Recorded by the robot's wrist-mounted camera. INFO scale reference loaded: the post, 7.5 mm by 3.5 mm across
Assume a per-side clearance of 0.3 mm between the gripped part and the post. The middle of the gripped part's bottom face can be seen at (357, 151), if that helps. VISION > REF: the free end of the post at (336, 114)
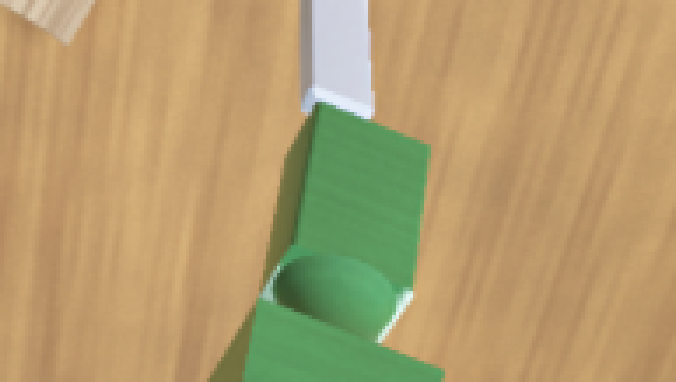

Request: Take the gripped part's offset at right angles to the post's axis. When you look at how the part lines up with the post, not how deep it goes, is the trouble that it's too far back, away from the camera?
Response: Yes

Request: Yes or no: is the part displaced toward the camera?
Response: No

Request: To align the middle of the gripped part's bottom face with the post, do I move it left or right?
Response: left

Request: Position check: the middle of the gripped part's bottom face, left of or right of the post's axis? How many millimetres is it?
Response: right, 2.0 mm

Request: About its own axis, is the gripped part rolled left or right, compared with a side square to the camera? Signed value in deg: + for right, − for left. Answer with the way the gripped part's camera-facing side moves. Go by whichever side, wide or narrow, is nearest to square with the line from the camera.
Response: 18.1

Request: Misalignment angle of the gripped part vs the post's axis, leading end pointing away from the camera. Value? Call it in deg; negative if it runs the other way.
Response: -6.4

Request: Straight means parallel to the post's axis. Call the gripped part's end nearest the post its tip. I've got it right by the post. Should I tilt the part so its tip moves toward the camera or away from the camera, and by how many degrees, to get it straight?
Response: Tip away from the camera, 6.4°
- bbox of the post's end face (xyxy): [308, 97, 365, 130]
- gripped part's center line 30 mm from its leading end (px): (325, 356)
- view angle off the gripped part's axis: 40.5 degrees
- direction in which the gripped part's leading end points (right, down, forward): [0.16, -0.79, 0.59]
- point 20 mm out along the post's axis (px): (340, 224)

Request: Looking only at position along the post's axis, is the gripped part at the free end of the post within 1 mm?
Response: no
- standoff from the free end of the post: 5.8 mm
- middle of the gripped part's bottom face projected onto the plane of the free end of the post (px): (356, 120)
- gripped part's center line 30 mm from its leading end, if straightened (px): (365, 329)
